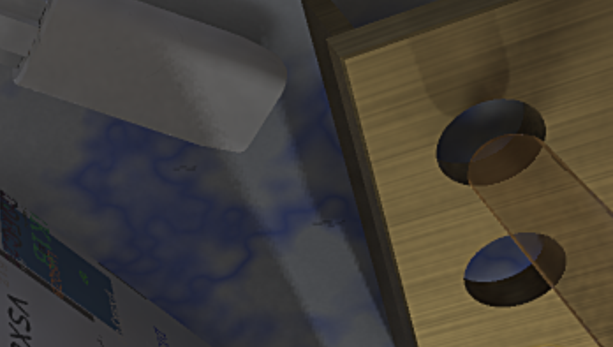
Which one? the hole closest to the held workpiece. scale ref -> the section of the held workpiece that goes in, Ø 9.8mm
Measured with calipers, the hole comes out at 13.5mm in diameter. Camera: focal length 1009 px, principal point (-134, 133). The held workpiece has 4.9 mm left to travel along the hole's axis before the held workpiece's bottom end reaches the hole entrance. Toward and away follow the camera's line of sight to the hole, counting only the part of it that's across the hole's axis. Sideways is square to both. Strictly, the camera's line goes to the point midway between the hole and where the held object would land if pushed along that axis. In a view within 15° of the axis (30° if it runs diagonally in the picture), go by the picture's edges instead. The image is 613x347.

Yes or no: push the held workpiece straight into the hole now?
Yes. It's lined up and straight, so push it straight in.
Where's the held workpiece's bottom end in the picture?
(505, 163)
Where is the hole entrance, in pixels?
(490, 143)
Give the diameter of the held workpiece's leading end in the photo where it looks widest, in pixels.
78 px
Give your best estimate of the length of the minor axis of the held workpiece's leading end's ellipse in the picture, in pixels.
54 px
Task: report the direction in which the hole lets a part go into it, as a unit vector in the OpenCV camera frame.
[0.07, -0.51, 0.86]
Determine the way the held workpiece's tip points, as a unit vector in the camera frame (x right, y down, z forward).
[0.07, -0.51, 0.86]
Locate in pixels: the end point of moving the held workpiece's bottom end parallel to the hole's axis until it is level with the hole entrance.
(487, 143)
